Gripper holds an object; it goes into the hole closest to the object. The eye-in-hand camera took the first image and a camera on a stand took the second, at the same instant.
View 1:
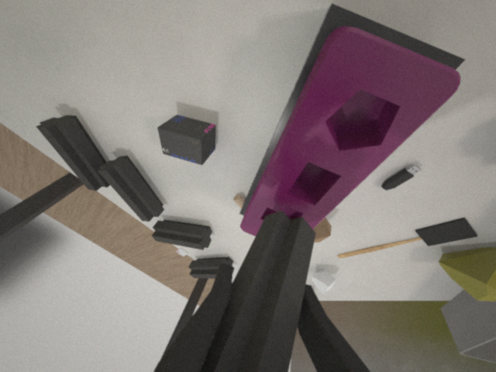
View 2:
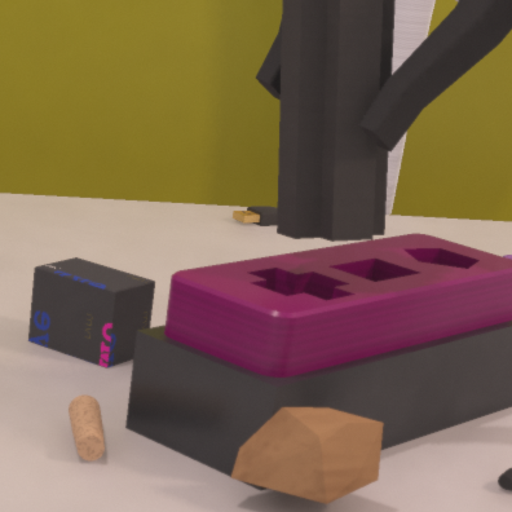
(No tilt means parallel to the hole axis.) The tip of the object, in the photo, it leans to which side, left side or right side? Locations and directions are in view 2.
right
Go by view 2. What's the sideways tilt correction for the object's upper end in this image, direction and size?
Right, 7°
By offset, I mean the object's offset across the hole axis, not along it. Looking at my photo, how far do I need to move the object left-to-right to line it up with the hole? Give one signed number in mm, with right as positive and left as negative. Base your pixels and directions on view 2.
-8 mm
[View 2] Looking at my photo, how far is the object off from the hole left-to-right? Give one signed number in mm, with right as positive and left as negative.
+8 mm
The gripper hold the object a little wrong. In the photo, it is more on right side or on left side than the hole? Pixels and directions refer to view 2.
Right side
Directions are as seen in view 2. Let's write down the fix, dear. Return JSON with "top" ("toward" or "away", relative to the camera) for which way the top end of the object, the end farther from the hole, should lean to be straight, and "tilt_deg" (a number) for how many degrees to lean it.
{"top": "toward", "tilt_deg": 5}
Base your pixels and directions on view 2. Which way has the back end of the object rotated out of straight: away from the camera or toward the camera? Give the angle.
Away from the camera, 5°
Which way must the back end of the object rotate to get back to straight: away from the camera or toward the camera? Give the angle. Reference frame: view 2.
Toward the camera, 5°
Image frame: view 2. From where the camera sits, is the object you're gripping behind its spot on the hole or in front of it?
Behind
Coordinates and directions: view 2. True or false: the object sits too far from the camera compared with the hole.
True
